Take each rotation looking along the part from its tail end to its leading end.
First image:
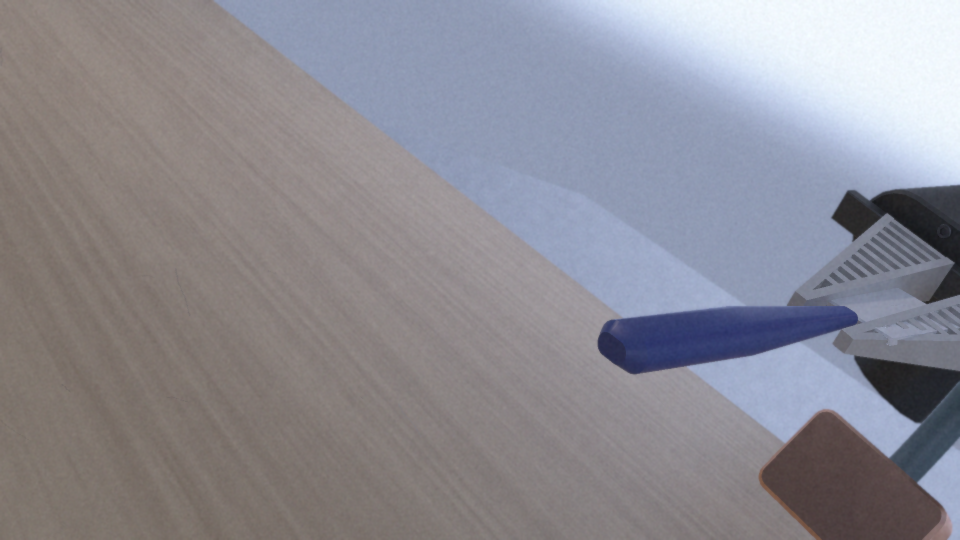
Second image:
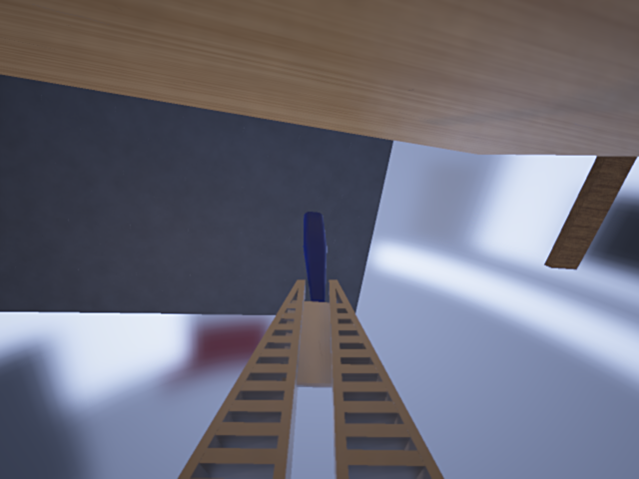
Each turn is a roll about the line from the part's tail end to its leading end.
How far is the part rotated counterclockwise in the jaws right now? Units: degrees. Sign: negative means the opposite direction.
-9
